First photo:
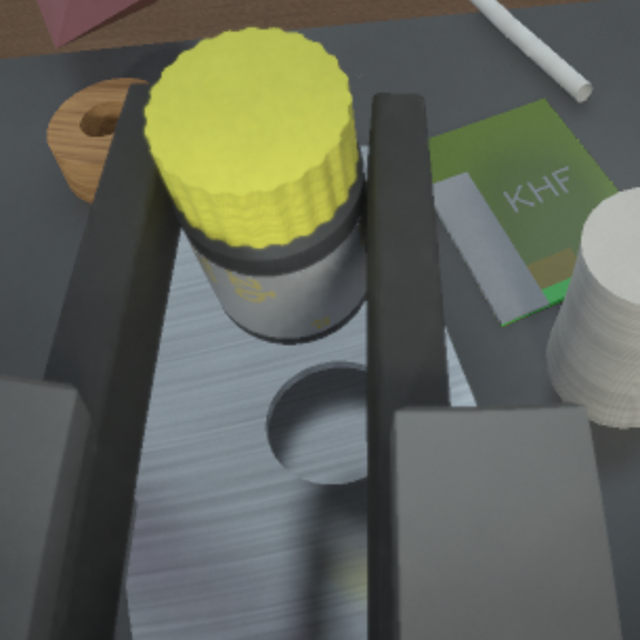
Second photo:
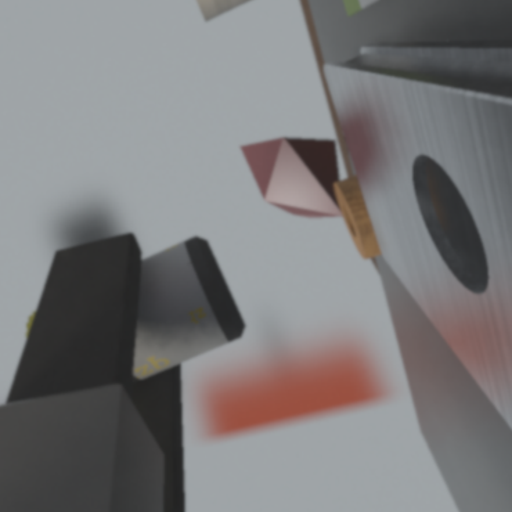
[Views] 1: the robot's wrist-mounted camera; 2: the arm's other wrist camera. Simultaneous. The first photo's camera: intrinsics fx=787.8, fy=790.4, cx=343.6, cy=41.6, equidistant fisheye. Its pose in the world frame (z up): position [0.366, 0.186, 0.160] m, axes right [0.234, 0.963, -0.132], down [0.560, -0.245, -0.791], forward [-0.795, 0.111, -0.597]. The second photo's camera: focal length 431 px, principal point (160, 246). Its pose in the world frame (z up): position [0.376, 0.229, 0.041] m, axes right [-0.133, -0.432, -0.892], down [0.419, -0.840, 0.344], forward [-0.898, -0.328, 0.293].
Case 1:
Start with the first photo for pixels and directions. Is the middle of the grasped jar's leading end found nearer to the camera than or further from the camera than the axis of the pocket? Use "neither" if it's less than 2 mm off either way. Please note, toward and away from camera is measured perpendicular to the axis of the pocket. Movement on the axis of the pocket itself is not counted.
further
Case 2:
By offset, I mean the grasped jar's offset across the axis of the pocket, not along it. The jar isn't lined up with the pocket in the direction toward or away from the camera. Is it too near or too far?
Too far
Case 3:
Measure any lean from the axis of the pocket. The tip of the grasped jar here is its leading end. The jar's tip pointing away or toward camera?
away
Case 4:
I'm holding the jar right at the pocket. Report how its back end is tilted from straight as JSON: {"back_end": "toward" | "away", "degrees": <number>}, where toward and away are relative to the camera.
{"back_end": "toward", "degrees": 11.2}
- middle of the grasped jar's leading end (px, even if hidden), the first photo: (294, 275)
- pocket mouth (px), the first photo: (334, 420)
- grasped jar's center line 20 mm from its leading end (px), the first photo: (276, 214)
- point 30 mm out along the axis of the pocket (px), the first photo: (309, 346)
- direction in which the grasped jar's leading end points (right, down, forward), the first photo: [0.07, 0.67, 0.74]
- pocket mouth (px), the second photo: (446, 223)
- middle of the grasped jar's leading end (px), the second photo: (226, 282)
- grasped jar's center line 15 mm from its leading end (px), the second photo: (167, 307)
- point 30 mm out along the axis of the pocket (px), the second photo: (291, 274)
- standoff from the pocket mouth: 4.43 cm
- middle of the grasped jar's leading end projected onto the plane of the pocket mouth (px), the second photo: (434, 211)
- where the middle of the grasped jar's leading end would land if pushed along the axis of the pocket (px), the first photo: (334, 400)
